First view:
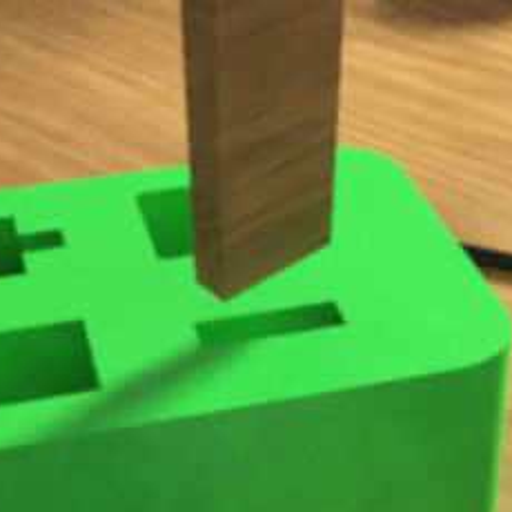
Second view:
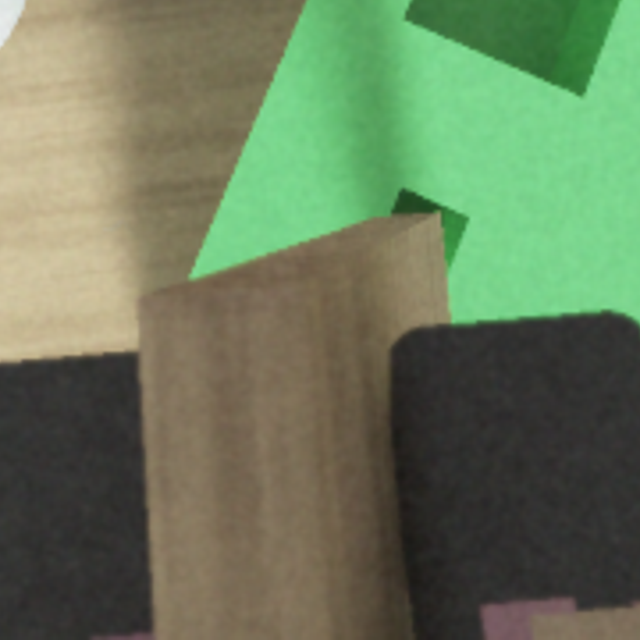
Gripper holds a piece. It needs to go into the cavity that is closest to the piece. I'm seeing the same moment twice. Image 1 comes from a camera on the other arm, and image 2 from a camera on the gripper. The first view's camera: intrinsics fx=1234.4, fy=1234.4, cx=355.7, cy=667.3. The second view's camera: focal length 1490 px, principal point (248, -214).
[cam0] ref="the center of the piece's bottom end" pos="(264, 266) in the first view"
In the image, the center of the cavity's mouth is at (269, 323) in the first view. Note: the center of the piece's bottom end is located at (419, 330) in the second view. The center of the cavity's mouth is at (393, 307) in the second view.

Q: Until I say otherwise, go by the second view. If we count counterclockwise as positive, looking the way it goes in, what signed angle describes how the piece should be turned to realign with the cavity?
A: -28°
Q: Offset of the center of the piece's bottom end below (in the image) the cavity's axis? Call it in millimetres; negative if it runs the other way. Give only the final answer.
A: 1
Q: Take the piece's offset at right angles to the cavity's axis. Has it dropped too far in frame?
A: Yes
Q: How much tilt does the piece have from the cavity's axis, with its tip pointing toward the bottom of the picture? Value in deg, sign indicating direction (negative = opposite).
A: 2
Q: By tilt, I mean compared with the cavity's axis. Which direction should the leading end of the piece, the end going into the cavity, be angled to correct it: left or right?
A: left
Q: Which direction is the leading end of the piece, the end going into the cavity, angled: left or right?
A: right
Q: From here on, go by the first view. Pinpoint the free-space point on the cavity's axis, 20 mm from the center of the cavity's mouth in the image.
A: (259, 169)
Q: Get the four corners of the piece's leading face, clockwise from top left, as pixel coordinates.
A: (202, 285), (301, 232), (324, 247), (225, 302)
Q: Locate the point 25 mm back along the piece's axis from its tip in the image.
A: (264, 71)
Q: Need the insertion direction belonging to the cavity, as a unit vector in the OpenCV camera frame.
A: [0.01, 0.69, 0.72]
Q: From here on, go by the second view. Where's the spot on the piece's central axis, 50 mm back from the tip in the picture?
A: (346, 441)
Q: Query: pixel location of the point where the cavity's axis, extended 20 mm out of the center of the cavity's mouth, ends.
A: (415, 345)
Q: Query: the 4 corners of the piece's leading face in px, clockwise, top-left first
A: (382, 224), (433, 220), (456, 440), (404, 443)
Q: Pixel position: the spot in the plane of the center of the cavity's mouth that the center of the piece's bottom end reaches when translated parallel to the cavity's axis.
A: (411, 317)
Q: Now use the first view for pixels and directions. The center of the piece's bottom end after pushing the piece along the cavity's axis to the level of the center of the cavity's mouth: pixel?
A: (267, 317)
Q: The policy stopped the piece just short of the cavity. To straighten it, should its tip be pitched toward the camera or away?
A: Its tip should be pitched toward the camera.
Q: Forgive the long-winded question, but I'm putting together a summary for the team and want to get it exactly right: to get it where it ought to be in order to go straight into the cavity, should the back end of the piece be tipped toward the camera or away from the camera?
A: Away
